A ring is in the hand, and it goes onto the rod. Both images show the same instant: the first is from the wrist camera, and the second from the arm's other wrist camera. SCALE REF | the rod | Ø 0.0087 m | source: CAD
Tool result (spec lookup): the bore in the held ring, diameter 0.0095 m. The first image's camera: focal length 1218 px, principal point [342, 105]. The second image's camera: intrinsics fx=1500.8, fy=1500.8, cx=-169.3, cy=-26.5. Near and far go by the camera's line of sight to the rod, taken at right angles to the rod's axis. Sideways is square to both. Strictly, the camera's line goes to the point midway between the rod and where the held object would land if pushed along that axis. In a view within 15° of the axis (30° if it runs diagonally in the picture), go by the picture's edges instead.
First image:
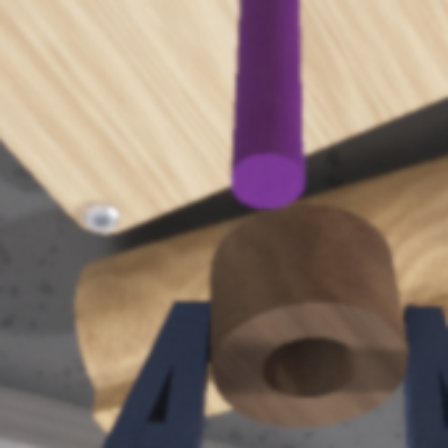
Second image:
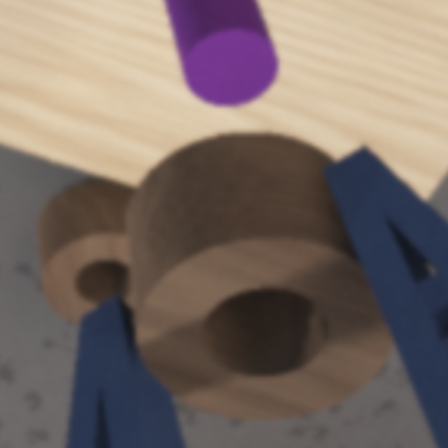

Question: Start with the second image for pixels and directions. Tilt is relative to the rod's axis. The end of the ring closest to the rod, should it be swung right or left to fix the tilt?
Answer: It should be swung left.
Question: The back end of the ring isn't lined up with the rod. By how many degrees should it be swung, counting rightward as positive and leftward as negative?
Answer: +3°
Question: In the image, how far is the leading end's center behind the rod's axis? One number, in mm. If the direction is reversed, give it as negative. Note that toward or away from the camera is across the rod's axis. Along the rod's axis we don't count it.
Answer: +3.6
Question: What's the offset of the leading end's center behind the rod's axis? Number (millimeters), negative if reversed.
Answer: +3.6
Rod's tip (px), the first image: [267, 181]
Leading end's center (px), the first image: [301, 267]
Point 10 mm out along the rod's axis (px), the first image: [266, 242]
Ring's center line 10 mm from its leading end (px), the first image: [308, 343]
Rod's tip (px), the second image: [231, 69]
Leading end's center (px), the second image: [242, 219]
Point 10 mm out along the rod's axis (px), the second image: [251, 135]
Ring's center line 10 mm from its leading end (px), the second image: [259, 304]
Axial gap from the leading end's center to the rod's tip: 16.0 mm
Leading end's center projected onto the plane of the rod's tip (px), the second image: [211, 106]
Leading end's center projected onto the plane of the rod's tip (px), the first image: [300, 166]
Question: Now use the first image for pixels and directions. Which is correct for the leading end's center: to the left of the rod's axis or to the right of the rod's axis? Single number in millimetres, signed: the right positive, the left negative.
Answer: +3.8
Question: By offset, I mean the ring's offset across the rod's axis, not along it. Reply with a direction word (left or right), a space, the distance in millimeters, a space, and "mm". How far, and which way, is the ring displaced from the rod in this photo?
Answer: right 3.8 mm
